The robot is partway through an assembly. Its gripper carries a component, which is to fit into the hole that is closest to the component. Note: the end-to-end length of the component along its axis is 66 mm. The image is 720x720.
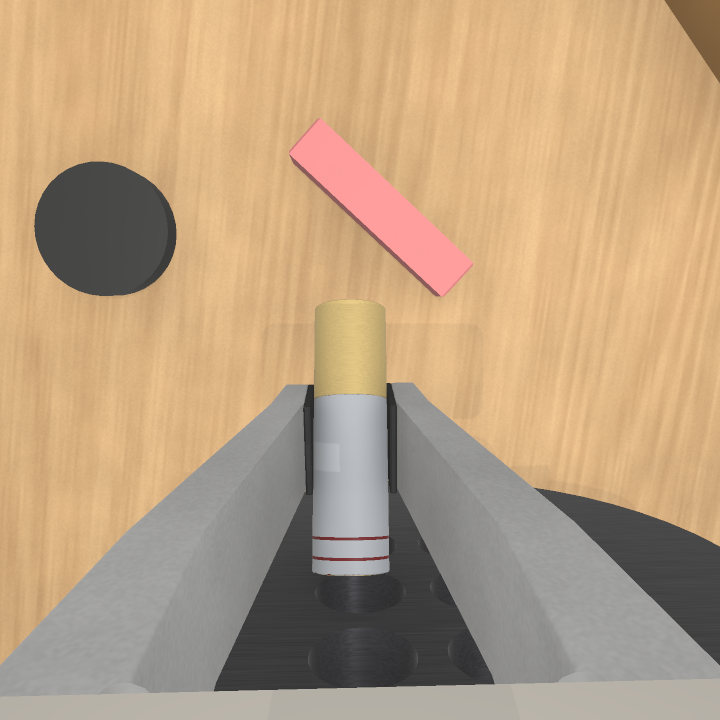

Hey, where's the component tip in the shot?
[350, 572]
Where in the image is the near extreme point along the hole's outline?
[360, 613]
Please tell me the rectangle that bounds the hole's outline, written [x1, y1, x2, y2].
[315, 571, 405, 613]
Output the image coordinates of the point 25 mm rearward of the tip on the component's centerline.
[350, 465]
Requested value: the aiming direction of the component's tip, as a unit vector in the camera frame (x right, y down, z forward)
[0.01, 0.98, -0.22]
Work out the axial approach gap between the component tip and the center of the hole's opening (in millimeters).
2.8
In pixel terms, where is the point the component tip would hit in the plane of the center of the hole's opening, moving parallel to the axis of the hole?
[350, 583]
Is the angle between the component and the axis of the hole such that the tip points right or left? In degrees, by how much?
1 deg left
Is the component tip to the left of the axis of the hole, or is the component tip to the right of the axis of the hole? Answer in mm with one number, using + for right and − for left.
-2.2
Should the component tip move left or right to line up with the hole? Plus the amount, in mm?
2.2 mm right
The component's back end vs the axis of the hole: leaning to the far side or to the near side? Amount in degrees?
19 deg to the far side
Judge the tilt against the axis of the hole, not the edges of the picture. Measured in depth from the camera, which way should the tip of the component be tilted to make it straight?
Away from the camera
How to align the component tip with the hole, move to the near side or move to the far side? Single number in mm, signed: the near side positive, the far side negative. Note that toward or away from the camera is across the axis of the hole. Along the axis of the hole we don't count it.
3.7
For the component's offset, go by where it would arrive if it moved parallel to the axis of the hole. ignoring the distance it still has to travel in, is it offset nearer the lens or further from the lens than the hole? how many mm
further from the lens, 3.7 mm
